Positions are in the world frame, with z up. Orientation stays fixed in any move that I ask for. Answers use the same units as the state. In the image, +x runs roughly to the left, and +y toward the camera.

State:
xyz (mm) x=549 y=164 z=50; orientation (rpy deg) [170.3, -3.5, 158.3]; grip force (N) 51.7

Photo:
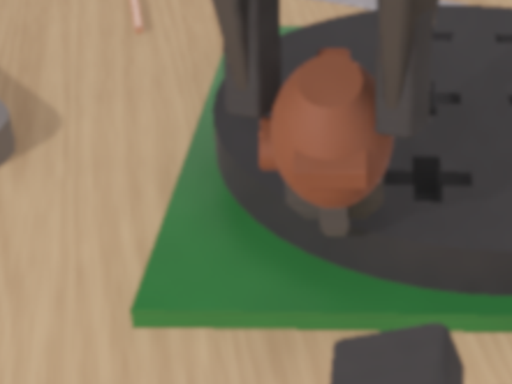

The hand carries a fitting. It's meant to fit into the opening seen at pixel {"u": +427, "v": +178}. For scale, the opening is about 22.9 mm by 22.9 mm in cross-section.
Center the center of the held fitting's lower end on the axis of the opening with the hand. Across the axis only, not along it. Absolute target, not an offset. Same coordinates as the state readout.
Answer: x=527 y=142 z=50
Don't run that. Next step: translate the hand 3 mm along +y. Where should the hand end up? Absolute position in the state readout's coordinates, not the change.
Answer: x=549 y=167 z=50
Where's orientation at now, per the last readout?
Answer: [170.3, -3.5, 158.3]
